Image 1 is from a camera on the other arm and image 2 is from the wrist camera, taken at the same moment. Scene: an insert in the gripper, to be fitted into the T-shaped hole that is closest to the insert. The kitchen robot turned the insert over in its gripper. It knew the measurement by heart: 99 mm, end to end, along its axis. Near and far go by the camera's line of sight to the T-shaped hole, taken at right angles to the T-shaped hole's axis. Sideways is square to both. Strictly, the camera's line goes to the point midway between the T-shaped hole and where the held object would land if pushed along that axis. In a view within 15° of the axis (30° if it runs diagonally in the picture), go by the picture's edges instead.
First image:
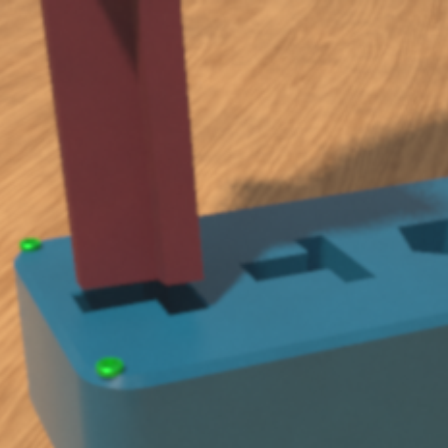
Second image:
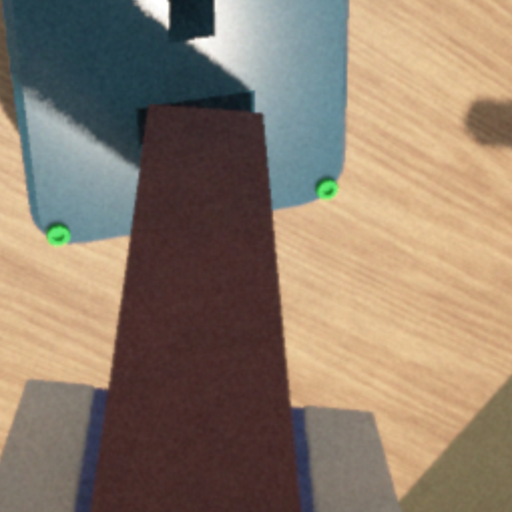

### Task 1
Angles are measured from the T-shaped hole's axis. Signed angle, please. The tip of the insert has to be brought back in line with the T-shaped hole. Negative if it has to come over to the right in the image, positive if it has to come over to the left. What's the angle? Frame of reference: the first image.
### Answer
4°
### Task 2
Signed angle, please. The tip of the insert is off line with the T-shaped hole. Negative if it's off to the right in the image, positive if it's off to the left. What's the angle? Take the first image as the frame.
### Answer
-4°
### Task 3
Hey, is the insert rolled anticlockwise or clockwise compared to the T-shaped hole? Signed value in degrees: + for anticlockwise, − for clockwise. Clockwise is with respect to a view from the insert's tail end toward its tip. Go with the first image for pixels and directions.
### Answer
-6
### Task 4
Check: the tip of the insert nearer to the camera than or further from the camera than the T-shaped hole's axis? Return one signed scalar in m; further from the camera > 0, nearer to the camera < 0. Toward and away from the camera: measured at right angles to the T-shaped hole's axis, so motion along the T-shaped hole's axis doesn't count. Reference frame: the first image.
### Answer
0.0001
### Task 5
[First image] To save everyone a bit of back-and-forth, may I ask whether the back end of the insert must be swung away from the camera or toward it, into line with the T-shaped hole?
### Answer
Toward
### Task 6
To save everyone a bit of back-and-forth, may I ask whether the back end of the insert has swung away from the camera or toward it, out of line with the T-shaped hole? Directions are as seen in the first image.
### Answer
Away
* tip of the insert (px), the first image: (134, 278)
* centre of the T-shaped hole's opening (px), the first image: (133, 292)
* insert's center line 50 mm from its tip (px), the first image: (107, 24)
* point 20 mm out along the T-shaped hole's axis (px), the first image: (130, 203)
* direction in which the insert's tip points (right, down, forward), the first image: [0.09, 0.93, 0.36]
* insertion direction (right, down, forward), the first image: [0.01, 0.81, 0.59]
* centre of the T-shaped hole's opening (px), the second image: (198, 151)
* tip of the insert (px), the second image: (201, 158)
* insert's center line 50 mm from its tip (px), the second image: (197, 318)
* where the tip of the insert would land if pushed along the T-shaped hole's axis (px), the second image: (198, 150)
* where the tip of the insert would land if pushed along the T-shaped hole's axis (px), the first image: (135, 292)
